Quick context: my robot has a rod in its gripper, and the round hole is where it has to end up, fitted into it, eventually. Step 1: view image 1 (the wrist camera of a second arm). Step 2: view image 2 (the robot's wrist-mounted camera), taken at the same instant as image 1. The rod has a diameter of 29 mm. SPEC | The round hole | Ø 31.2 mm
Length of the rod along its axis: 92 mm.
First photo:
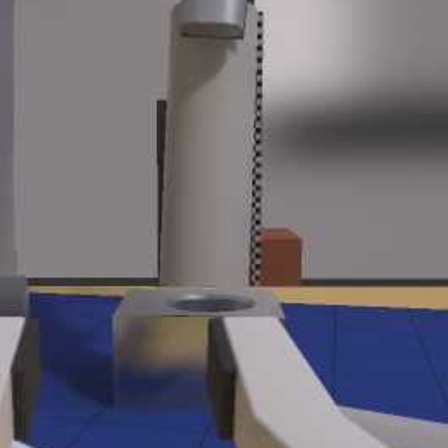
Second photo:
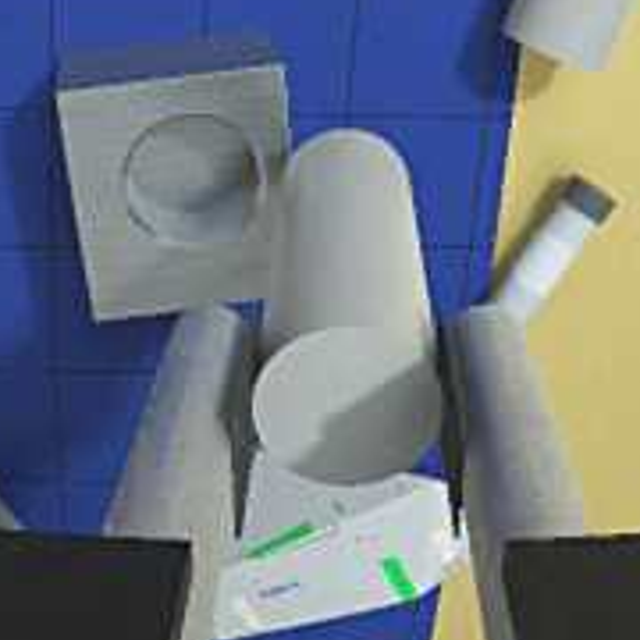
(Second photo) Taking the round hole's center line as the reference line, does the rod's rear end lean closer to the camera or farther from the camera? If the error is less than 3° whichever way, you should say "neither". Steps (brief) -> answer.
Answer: Tip at (345, 189)
50 mm back along its center line: (346, 288)
If it were straight, that would be at (397, 291)
The difference has a component of 16.8 px closer to the camera
At about 4.65 px/mm, that's 16.8 / 4.65 = 3.6 mm
Its rear end leans asin(3.6 / 50) = 4° that way, so its tip points farther from the camera
=> Closer
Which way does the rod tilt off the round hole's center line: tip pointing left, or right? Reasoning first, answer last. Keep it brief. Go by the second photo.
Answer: Tip at (345, 189)
50 mm back along its center line: (346, 288)
If it were straight, that would be at (397, 291)
The difference has a component of 47.4 px left
At about 5.4 px/mm, that's 47.4 / 5.4 = 8.8 mm
Its rear end leans asin(8.8 / 50) = 10° that way, so its tip points right
=> Right
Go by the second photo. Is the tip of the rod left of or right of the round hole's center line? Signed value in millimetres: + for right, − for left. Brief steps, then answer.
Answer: Tip at (345, 189), round hole at (193, 182)
Gap along the axis ≈ 11.8 mm
Pushed straight in, it lands at (335, 170)
Its miss has a component of 138.7 px right
Scale that way ≈ 4.28 px/mm
Offset = 138.7 / 4.28 = 32.4 mm
=> 32.4
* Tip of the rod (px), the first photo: (203, 287)
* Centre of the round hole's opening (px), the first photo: (209, 302)
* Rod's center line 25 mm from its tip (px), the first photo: (206, 211)
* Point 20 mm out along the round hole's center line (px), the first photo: (209, 249)
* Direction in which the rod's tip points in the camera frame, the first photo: [-0.05, 1.00, -0.07]
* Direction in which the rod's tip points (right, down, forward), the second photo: [-0.01, -0.27, 0.96]
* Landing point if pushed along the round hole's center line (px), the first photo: (203, 322)
